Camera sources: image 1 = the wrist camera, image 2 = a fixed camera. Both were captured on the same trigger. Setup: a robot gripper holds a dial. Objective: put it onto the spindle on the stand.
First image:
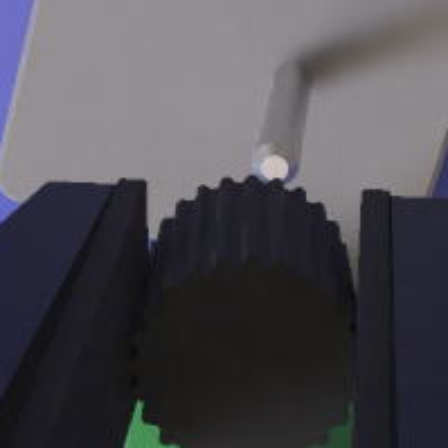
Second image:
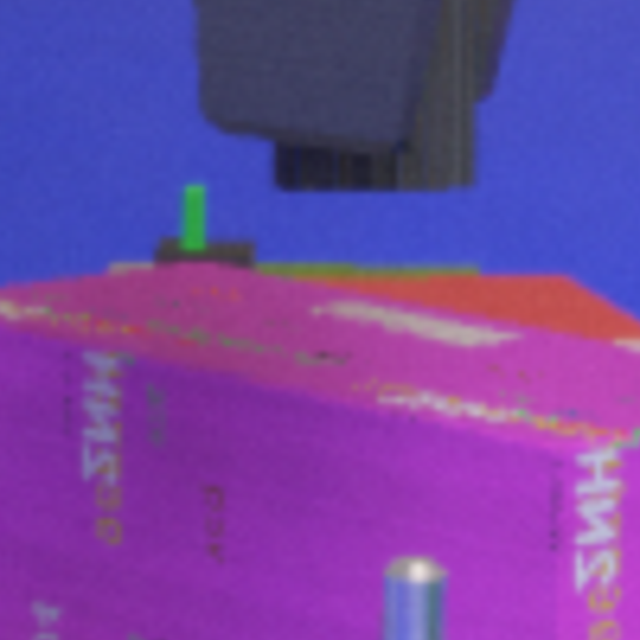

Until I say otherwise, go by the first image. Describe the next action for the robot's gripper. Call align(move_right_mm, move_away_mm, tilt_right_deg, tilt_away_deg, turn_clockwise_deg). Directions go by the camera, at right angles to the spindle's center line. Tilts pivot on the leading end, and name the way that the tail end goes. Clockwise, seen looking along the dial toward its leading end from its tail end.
align(0.5, 4.1, -5, 4, 0)
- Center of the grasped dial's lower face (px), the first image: (248, 269)
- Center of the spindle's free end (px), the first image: (274, 168)
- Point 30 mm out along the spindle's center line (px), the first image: (244, 317)
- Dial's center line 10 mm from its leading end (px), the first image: (247, 329)
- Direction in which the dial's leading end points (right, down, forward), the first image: [-0.07, -0.20, 0.98]
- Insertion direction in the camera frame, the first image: [0.03, -0.25, 0.97]
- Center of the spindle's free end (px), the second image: (415, 560)
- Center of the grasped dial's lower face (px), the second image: (374, 187)
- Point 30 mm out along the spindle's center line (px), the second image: (424, 186)
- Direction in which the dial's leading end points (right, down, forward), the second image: [0.01, 1.00, 0.10]
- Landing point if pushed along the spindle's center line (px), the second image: (365, 555)
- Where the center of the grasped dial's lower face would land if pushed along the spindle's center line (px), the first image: (277, 131)

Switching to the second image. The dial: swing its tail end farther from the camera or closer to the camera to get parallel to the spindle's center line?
Closer
